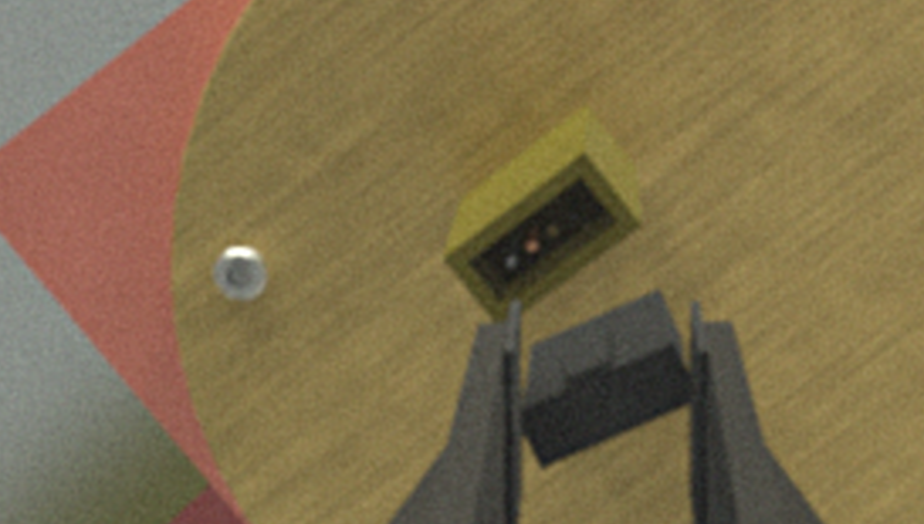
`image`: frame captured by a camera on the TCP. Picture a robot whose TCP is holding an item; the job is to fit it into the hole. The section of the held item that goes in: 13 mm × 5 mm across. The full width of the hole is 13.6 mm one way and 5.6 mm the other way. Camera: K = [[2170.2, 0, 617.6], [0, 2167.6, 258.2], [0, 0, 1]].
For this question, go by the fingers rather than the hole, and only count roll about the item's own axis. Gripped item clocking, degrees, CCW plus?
+24.5°
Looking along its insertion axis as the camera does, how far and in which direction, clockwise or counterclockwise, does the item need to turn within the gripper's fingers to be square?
It needs to turn 24.5° clockwise in the fingers.
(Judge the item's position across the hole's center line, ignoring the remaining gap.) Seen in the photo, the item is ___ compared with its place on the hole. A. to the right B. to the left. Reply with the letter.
A
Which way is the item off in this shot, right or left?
It's off to the right.
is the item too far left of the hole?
no
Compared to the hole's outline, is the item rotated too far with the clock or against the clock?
with
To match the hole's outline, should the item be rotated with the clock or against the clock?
against
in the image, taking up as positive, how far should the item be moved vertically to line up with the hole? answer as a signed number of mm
+8 mm
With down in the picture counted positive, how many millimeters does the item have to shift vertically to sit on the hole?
-8 mm
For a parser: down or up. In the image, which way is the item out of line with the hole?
down
